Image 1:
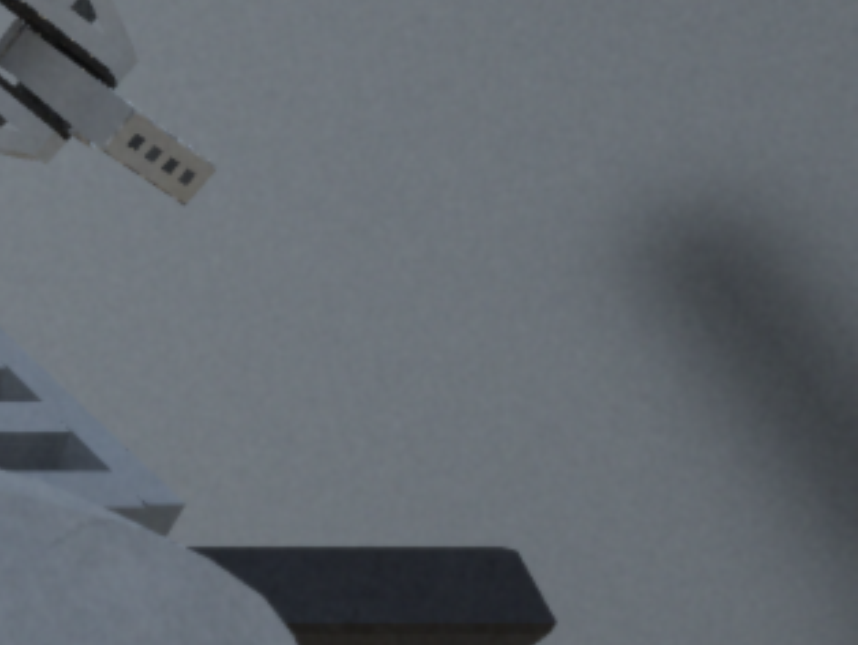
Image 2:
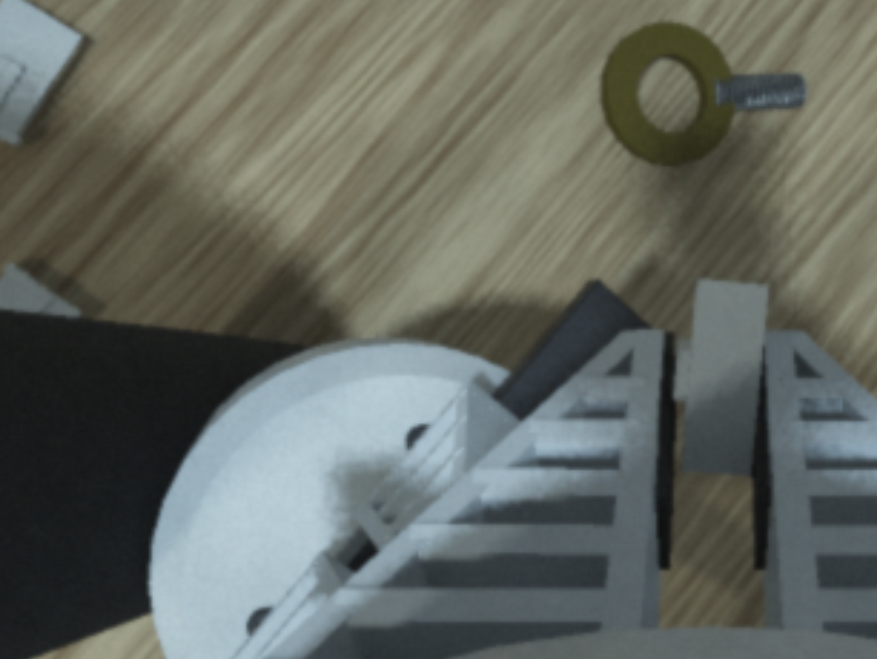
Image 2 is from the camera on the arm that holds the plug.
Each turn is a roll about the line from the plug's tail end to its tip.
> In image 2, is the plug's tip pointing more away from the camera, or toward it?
away
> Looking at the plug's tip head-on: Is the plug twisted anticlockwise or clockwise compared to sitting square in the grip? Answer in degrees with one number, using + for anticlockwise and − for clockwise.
5.0
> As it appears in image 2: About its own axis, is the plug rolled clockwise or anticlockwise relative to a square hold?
clockwise
